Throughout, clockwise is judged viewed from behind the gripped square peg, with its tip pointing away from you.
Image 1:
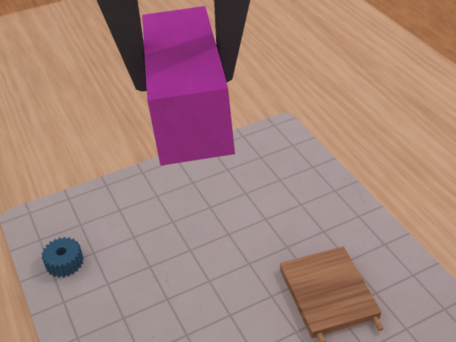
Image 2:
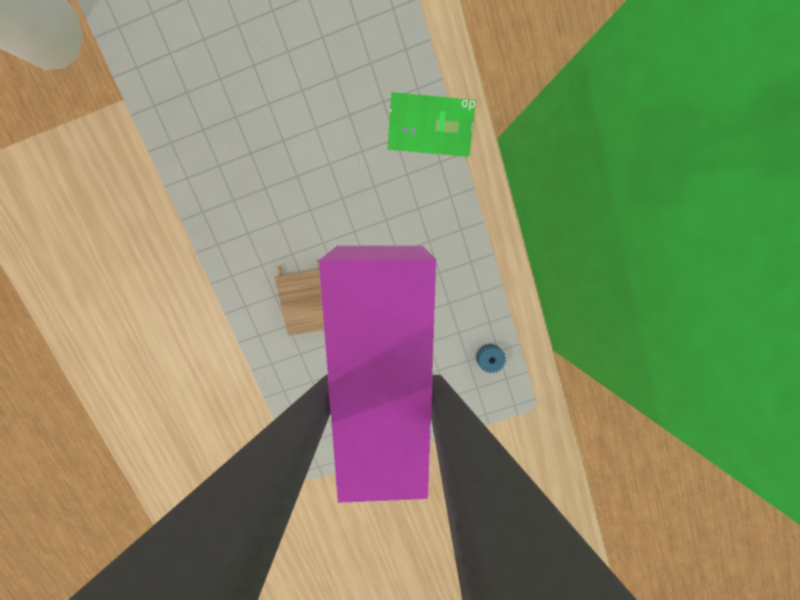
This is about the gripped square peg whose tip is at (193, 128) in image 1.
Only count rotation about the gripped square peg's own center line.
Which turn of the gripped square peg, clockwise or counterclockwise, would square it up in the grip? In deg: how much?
counterclockwise, 3°
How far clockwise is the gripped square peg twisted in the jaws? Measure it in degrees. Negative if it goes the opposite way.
3
